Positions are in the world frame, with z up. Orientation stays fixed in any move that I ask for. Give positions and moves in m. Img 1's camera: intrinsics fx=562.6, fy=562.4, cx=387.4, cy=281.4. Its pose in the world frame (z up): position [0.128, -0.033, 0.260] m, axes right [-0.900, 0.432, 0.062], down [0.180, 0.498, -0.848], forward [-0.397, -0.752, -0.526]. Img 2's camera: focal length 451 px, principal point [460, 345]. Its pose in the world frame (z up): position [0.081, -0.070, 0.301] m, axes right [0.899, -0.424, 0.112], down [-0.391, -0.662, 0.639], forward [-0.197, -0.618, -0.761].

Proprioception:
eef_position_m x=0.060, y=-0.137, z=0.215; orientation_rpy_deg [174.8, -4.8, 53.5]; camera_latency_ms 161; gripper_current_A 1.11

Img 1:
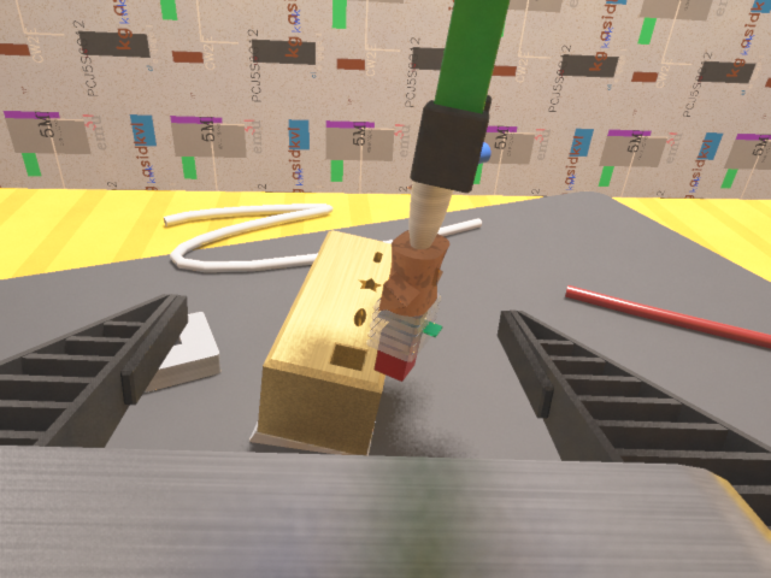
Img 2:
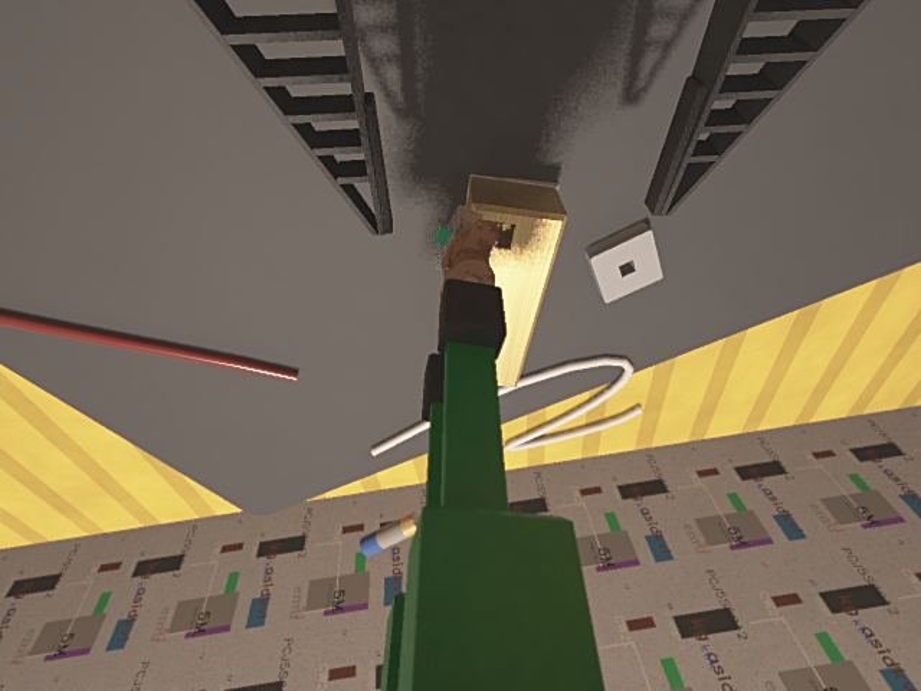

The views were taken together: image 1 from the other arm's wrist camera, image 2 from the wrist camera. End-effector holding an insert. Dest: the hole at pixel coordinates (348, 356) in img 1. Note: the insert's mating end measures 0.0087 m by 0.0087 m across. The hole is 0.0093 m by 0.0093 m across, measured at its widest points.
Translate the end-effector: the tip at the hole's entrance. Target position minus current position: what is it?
x=0.008, y=-0.013, z=-0.003

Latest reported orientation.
[174.8, -4.8, 53.5]
